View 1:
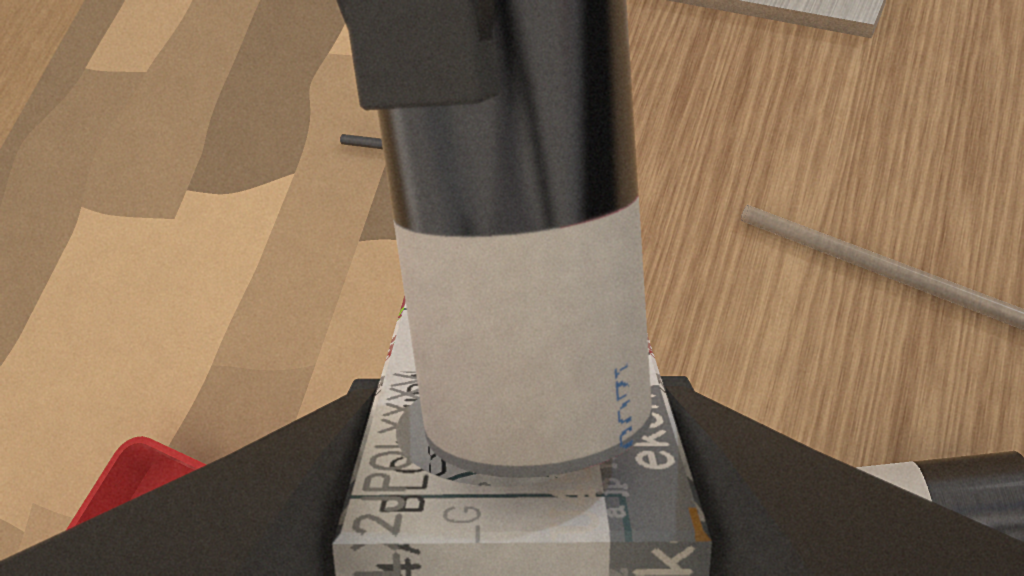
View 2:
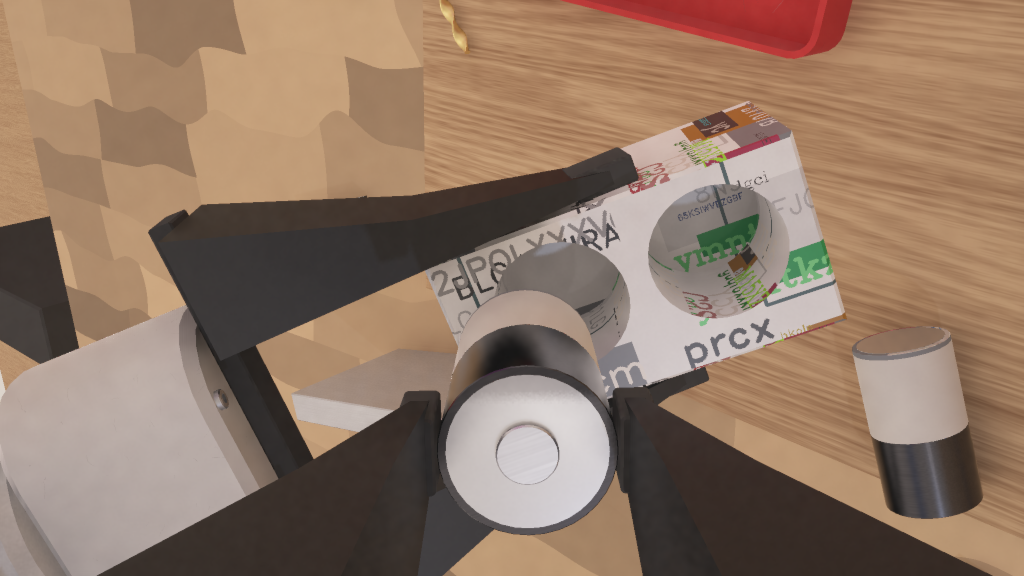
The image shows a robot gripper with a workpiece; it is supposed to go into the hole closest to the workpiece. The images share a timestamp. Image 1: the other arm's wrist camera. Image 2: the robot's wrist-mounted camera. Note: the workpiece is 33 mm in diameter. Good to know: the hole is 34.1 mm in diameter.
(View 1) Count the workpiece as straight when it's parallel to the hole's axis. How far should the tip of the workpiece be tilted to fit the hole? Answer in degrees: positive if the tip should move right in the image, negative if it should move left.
-5°
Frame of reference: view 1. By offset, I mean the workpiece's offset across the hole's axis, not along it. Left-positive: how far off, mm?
-5.5 mm
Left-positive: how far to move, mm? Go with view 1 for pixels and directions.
5.5 mm
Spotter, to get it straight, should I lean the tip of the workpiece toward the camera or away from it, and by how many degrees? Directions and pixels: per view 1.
Away from the camera, 4°
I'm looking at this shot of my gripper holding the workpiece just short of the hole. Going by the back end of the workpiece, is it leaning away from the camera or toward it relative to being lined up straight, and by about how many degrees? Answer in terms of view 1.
Away from the camera, 4°
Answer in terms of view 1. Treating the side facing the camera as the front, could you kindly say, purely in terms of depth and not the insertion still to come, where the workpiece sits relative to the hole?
In front of it
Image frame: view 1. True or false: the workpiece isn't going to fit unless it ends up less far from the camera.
False
